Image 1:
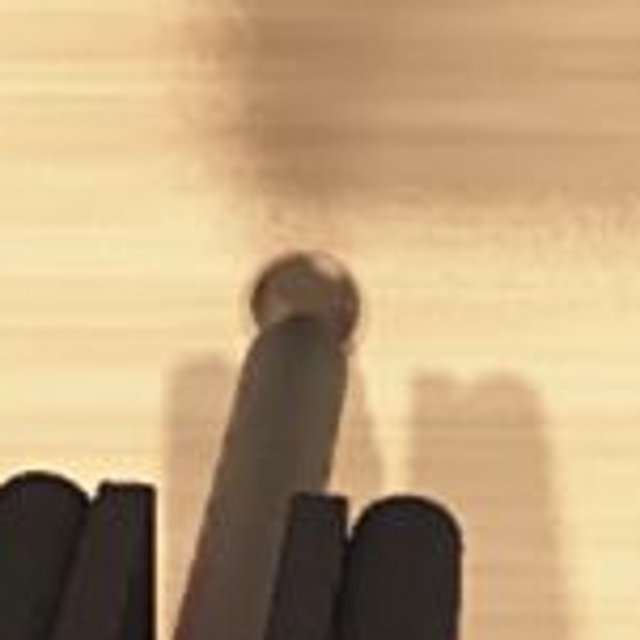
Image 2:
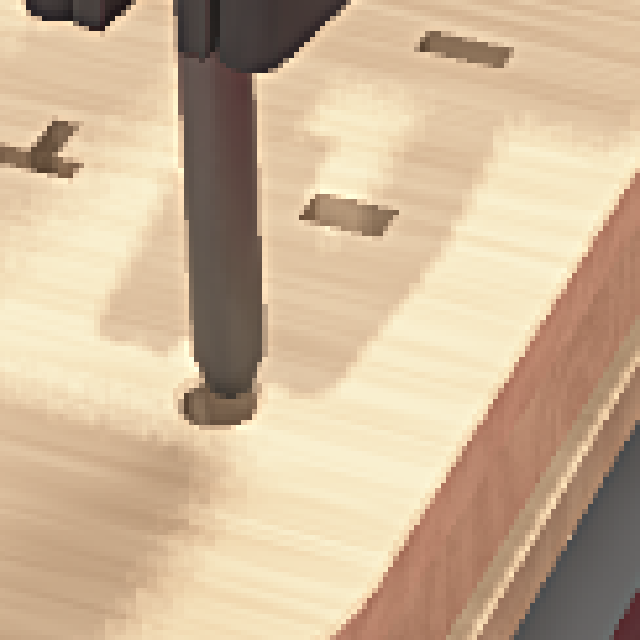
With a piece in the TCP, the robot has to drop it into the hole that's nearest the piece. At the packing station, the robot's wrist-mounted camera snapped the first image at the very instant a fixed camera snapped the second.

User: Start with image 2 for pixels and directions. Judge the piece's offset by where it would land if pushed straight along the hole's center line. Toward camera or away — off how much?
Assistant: 1.4 mm away from the camera.
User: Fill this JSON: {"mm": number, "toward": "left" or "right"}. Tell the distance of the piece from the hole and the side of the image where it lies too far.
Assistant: {"mm": 0.8, "toward": "right"}
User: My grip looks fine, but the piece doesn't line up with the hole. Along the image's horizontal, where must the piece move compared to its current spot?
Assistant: To the left of it.
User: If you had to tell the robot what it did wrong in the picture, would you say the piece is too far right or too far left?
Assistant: I'd say it's too far right.
